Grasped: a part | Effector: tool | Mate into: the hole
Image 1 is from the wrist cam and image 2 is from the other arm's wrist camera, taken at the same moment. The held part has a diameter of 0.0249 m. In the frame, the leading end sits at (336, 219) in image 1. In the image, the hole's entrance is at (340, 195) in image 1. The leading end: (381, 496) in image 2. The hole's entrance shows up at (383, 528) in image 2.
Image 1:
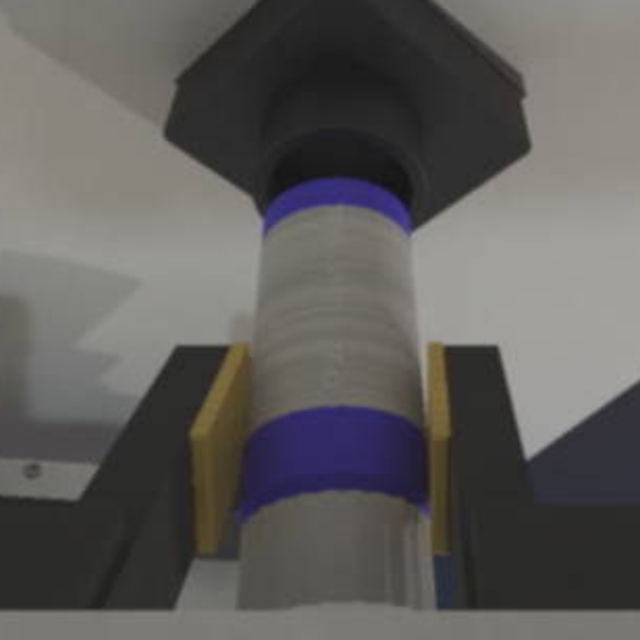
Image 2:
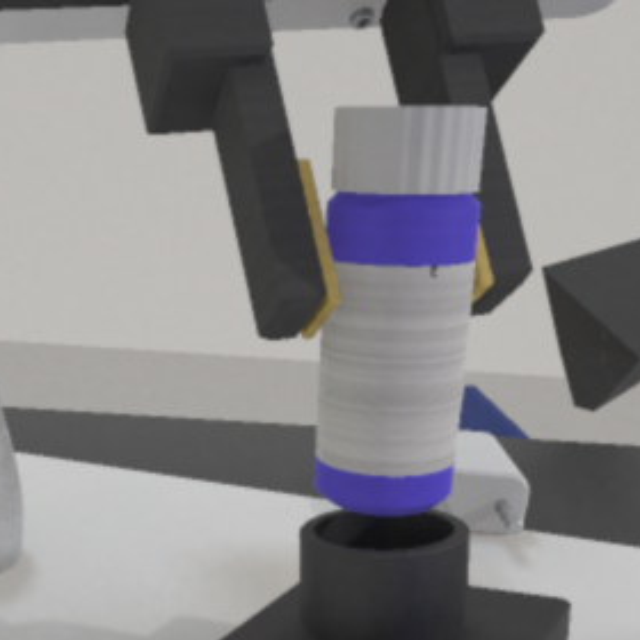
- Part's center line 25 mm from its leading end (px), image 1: (336, 345)
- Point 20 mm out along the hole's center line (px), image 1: (335, 281)
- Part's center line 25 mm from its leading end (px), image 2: (391, 358)
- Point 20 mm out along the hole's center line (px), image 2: (384, 421)
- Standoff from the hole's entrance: 0.6 cm
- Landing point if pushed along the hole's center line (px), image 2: (381, 528)
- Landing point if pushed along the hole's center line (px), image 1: (338, 195)
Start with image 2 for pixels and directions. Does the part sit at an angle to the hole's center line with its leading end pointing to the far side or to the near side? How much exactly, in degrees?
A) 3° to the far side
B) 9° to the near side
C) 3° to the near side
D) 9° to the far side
A
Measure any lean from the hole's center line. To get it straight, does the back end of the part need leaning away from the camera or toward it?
Away from the camera
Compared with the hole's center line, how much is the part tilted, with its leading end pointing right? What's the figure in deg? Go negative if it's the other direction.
-4
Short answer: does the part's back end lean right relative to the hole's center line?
Yes
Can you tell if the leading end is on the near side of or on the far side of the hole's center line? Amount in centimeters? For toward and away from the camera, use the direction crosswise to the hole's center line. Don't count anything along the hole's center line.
0.0 cm
